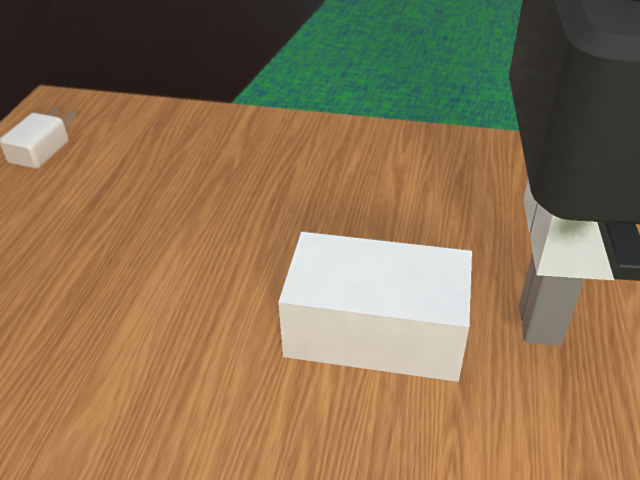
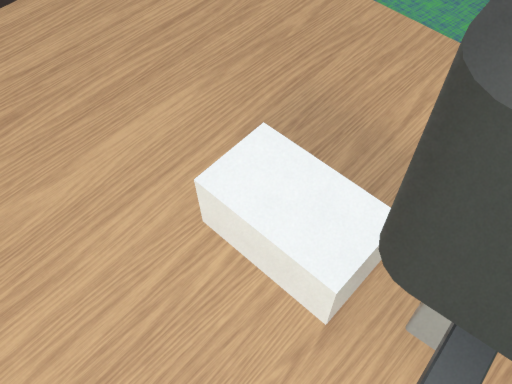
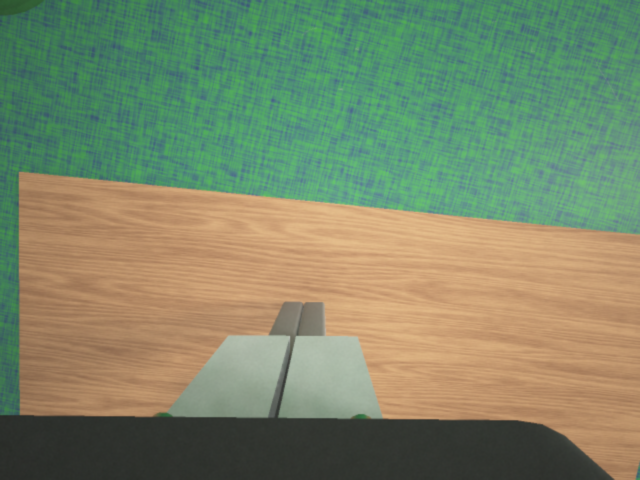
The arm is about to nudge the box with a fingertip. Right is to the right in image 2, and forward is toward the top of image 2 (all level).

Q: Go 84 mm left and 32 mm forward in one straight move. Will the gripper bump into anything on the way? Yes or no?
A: Yes
